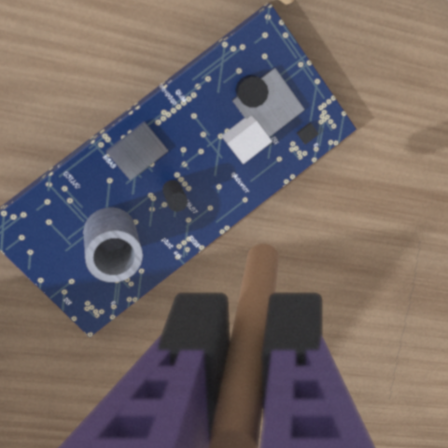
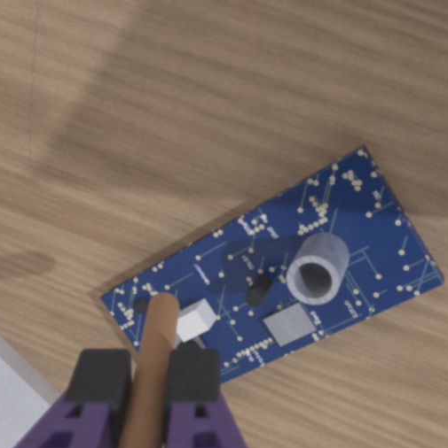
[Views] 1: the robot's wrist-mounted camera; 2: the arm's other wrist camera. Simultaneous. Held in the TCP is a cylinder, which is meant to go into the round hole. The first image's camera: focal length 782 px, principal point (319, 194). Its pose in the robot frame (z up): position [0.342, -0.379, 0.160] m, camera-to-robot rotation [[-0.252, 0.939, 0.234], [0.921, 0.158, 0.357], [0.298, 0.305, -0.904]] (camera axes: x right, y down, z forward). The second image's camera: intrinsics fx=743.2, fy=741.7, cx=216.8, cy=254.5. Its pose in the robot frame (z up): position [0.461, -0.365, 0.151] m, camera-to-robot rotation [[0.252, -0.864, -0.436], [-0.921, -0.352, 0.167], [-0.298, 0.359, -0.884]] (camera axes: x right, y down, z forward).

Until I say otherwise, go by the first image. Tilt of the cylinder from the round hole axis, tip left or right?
right
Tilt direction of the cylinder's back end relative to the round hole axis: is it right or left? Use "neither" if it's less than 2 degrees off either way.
left
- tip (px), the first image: (263, 258)
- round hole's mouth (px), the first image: (114, 256)
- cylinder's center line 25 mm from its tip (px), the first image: (252, 328)
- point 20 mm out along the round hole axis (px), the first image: (121, 302)
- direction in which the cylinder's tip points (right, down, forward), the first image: [0.00, -0.35, 0.94]
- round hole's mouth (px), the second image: (312, 280)
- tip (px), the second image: (164, 306)
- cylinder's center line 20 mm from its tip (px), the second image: (155, 356)
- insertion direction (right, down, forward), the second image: [0.30, -0.36, 0.88]
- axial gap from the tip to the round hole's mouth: 14.7 mm
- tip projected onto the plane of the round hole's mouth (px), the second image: (189, 276)
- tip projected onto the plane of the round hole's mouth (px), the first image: (245, 229)
